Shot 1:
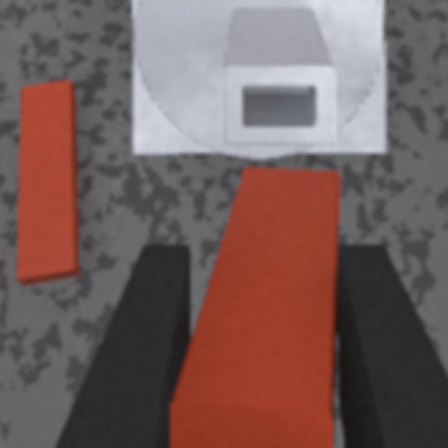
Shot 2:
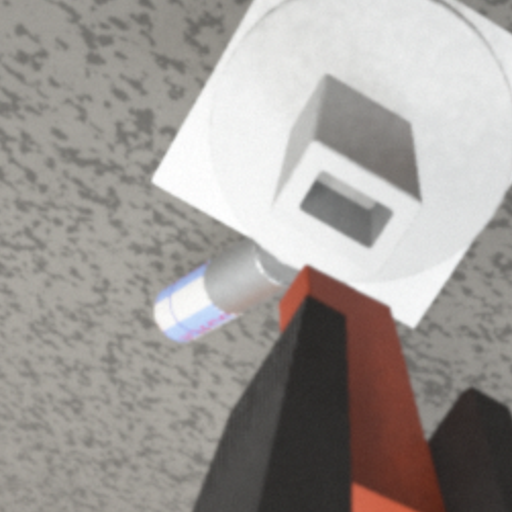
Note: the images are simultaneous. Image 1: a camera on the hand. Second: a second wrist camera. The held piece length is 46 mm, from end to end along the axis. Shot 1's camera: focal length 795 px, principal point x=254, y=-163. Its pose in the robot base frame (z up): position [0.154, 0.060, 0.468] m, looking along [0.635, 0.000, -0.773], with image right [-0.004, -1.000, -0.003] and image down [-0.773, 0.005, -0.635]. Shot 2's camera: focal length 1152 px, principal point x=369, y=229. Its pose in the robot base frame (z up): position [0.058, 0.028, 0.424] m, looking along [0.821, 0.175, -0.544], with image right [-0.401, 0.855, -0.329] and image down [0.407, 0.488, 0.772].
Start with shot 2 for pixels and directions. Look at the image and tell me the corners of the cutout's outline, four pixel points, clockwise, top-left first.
x=321, y=168, x=395, y=211, x=370, y=250, x=296, y=208
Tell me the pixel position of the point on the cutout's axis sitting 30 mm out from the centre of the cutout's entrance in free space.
x=342, y=281
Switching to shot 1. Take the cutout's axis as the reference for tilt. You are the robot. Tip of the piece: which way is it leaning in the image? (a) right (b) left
a
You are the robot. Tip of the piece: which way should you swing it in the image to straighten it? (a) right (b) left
b
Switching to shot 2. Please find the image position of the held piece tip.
x=335, y=306
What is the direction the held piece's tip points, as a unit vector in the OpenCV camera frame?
[-0.10, -0.39, 0.92]
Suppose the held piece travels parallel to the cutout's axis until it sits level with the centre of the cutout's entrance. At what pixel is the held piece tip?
x=341, y=211
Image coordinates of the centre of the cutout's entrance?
x=346, y=210
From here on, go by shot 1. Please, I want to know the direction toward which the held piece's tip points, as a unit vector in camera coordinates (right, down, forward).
[0.12, 0.00, 0.99]
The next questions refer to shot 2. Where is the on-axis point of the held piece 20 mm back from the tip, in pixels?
x=348, y=386
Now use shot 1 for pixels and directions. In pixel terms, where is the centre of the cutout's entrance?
x=279, y=106
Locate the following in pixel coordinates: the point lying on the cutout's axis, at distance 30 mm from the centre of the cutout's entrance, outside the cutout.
x=285, y=174
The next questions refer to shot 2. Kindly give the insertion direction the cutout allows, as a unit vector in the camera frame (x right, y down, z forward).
[0.00, -0.34, 0.94]
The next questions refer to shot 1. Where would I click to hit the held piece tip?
x=291, y=194
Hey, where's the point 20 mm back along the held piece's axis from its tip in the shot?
x=278, y=274
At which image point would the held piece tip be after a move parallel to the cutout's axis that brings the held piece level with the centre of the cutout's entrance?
x=281, y=103
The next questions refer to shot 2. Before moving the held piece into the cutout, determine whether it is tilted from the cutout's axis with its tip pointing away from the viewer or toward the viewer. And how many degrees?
2.9° toward
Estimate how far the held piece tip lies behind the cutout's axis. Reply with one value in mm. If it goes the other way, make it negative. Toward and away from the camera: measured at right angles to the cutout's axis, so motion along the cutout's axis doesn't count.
0.3
